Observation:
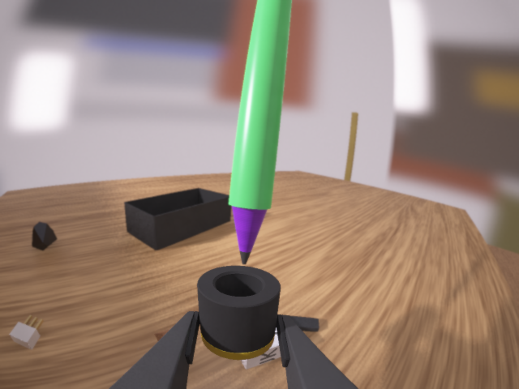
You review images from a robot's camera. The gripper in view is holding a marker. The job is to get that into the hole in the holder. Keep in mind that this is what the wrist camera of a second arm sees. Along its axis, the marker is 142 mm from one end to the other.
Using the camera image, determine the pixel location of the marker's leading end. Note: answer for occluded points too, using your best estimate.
(244, 264)

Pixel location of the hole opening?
(239, 282)

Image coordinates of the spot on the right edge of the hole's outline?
(263, 283)

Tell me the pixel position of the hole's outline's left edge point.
(215, 281)

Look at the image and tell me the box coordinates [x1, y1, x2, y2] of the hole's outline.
[214, 271, 263, 295]

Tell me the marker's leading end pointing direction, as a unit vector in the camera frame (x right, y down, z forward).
[-0.11, 0.99, 0.07]

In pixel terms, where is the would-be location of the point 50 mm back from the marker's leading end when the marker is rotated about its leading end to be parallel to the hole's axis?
(253, 107)

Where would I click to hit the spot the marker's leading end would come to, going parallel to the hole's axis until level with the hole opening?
(243, 289)

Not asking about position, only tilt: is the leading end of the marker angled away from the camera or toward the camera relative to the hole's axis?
toward

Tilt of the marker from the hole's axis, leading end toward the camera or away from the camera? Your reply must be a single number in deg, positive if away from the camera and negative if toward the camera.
-3

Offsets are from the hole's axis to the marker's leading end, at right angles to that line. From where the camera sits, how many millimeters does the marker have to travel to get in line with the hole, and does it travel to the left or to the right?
1.5 mm, to the left

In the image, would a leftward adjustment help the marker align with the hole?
Yes

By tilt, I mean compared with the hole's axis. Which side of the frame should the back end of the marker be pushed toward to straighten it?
Left

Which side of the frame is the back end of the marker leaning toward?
Right

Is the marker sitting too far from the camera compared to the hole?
No
